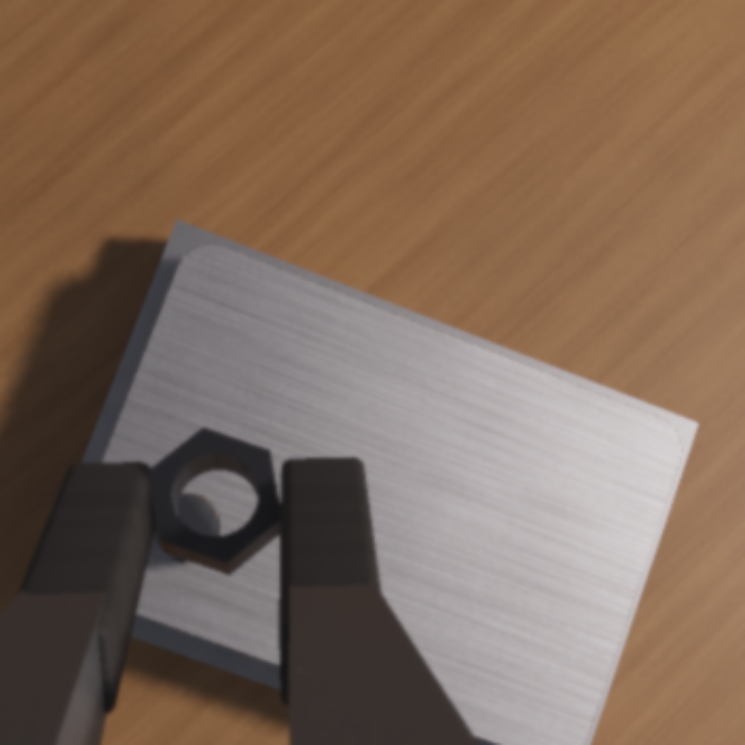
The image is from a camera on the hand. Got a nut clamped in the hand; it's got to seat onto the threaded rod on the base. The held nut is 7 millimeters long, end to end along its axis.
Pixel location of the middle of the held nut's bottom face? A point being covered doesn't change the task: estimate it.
x=218, y=509

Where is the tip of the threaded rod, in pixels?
x=187, y=525

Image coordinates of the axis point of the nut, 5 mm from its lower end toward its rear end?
x=216, y=498

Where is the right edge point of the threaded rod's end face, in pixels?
x=220, y=525

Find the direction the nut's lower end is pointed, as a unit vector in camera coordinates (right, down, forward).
[-0.07, 0.25, 0.97]

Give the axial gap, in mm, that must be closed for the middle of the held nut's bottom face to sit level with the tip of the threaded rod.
Unclear from nearly end-on: about 5 to 22 mm. A side view would help.

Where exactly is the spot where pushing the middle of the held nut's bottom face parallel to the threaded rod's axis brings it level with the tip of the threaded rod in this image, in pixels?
x=216, y=516

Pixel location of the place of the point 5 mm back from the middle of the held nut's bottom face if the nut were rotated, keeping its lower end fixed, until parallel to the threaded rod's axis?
x=219, y=506

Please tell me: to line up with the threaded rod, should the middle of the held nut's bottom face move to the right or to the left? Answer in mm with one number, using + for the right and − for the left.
-3.4

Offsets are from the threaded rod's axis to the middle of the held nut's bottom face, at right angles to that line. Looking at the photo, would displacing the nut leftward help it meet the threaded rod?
Yes

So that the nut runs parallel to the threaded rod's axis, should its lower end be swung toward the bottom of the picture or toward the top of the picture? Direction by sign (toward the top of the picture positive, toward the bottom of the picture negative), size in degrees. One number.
10.1

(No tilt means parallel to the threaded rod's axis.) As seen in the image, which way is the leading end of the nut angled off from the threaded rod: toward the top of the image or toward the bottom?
bottom

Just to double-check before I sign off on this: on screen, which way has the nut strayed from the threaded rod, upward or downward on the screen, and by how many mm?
Upward, 1.1 mm

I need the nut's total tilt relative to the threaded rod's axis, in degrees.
10.9
